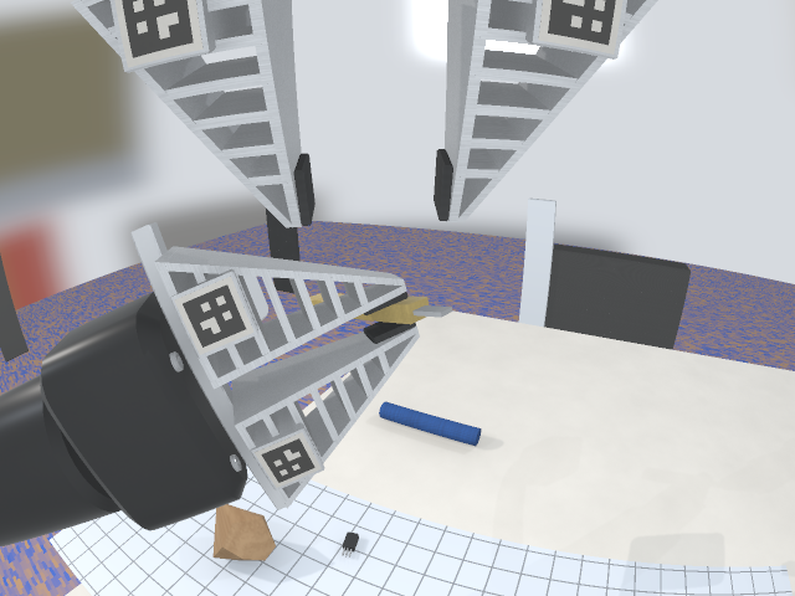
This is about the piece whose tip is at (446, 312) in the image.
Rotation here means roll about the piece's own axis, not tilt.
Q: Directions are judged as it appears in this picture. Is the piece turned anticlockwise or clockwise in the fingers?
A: Clockwise

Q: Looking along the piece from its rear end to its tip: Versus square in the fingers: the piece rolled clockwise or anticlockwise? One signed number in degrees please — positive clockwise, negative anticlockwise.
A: -12.2
